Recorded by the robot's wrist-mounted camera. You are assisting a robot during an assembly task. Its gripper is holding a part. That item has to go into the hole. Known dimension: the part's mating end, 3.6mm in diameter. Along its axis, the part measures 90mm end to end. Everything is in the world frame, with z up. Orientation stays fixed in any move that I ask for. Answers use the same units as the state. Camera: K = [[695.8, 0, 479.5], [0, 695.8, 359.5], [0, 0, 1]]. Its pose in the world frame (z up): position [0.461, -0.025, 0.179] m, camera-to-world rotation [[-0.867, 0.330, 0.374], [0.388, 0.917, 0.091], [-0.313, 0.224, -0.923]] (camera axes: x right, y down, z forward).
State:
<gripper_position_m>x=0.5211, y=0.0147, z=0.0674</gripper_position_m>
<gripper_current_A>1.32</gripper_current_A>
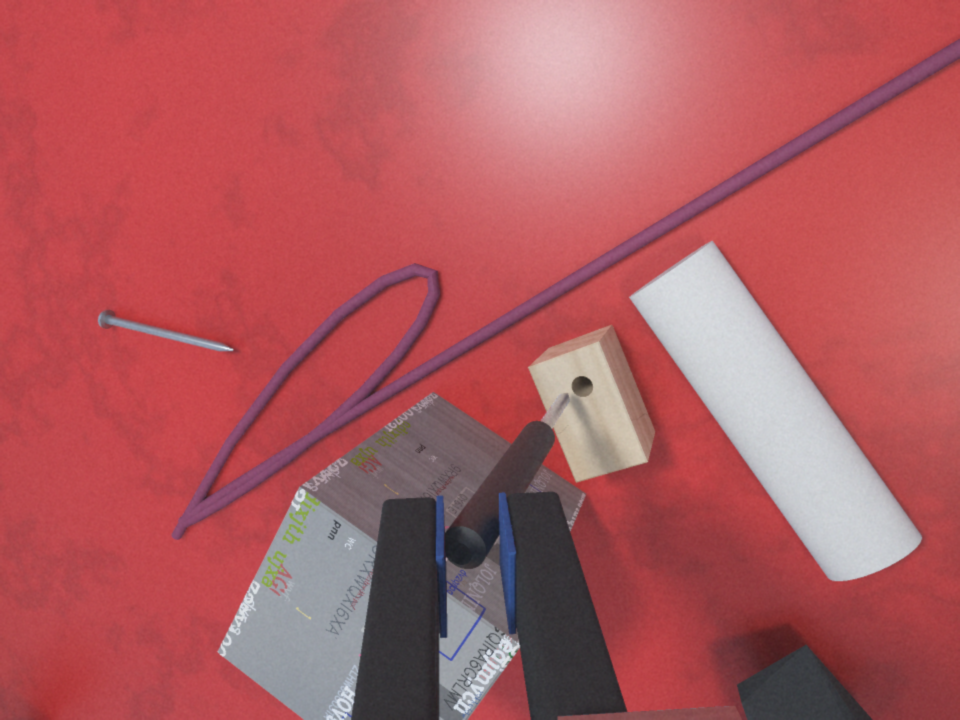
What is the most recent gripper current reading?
1.32 A
